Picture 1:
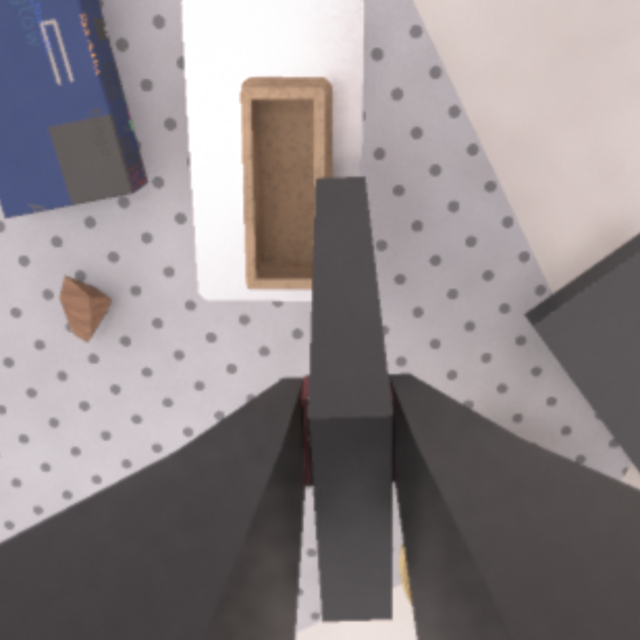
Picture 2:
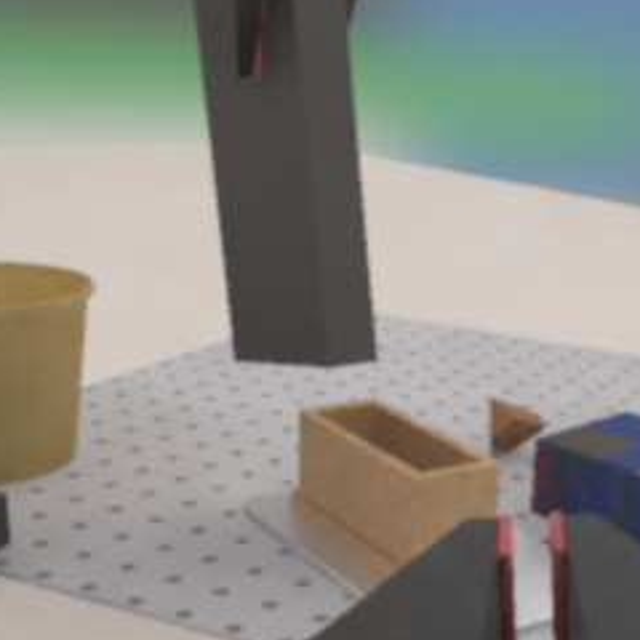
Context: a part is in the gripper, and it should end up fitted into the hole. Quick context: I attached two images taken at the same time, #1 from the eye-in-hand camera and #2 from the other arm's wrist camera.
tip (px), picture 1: (343, 259)
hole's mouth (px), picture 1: (283, 193)
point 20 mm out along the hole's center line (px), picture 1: (279, 207)
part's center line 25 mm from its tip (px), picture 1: (345, 307)
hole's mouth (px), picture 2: (394, 434)
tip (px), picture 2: (302, 362)
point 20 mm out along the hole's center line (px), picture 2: (396, 348)
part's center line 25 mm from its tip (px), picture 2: (291, 248)
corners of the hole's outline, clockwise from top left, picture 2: (313, 410), (371, 401), (484, 460), (421, 472)
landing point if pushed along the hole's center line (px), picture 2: (303, 426)
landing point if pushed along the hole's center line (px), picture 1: (342, 245)
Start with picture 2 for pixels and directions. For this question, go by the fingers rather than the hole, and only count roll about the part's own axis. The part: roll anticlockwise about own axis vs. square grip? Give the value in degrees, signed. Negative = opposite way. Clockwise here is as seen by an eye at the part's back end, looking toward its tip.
0
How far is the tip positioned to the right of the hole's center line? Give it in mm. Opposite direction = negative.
-20.6
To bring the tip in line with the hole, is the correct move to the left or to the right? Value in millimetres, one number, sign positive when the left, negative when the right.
-20.6
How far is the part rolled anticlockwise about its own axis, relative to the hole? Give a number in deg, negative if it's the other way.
3
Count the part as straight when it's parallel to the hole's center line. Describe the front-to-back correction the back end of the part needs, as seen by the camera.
Leaning toward the camera
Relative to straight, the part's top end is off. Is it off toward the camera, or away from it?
away
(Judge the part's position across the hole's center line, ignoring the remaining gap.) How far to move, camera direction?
4.5 mm toward the camera.
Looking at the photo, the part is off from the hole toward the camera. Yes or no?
No
